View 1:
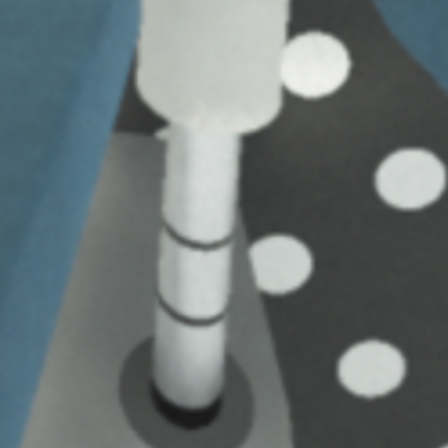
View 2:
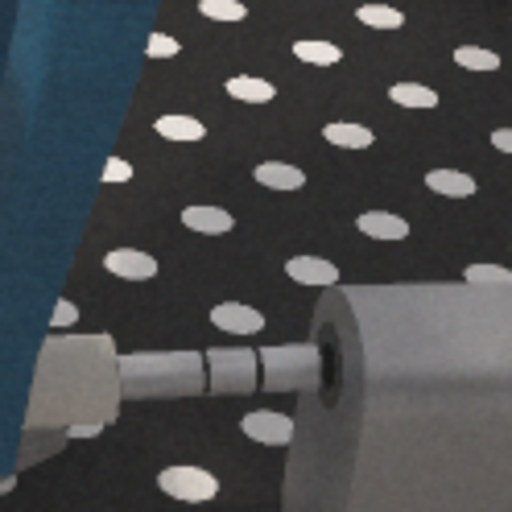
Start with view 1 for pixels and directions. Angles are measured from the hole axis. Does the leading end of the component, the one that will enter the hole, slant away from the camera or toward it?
toward
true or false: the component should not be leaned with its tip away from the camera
false
